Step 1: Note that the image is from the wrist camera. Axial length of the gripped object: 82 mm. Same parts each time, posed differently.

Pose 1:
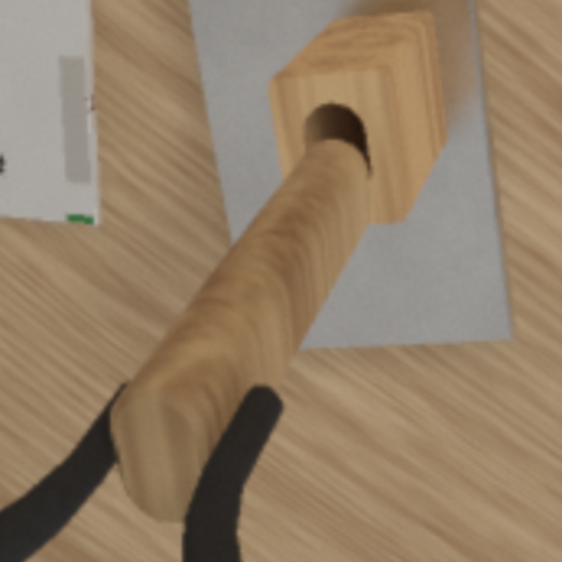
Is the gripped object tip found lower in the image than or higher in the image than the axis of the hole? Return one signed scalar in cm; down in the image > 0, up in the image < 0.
-0.15
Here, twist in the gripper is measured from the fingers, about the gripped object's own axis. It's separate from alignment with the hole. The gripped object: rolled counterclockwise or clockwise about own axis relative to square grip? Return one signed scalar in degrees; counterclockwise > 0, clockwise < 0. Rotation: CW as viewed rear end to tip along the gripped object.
0
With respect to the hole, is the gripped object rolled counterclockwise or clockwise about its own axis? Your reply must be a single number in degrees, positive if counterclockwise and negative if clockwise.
-5
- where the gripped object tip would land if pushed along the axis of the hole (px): [368, 143]

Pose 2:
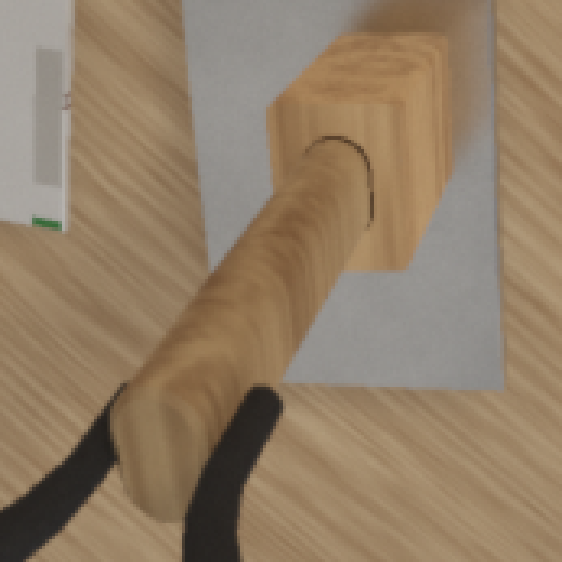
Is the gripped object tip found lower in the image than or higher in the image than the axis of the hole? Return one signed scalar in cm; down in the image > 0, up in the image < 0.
0.00
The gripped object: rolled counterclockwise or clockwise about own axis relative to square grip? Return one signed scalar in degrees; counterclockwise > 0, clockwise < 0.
0
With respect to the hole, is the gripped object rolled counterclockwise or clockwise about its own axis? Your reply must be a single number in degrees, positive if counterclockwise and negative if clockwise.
0
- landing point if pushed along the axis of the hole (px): [337, 189]
